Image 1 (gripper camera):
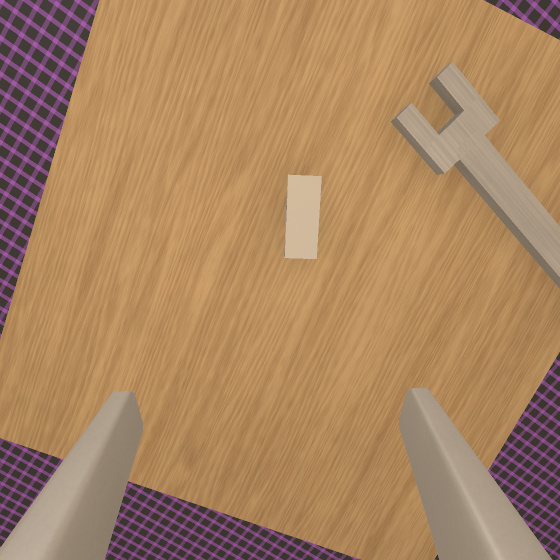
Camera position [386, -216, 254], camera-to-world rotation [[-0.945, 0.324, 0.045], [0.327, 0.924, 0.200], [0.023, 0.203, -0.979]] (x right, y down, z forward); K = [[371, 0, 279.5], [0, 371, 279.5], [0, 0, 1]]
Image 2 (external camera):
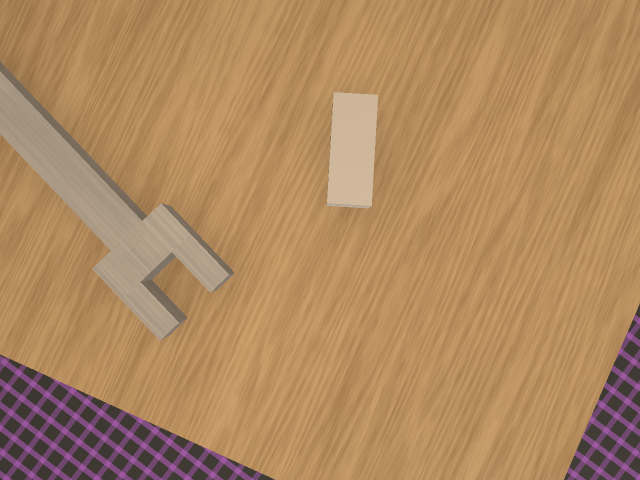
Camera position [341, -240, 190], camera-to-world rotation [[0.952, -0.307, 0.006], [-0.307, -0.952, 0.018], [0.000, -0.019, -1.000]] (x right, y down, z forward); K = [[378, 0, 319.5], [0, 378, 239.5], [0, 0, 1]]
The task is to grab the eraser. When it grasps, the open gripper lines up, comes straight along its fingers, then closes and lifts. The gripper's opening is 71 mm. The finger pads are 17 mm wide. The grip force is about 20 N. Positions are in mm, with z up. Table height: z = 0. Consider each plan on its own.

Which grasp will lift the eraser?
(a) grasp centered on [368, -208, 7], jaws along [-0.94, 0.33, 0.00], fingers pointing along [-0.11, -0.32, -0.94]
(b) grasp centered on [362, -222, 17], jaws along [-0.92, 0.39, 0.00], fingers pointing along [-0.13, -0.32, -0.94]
(a)

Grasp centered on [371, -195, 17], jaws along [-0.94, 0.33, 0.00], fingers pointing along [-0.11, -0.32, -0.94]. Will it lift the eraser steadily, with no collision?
No.

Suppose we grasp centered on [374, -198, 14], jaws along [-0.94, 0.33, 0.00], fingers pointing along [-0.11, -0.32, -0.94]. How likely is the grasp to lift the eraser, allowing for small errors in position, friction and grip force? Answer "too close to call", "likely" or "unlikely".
too close to call

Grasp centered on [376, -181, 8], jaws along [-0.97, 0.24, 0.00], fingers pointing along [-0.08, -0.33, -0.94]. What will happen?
It's held firmly, and lifts cleanly.

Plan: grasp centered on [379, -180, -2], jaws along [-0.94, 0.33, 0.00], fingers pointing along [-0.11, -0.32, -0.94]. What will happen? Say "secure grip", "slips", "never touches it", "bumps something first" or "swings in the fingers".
bumps something first
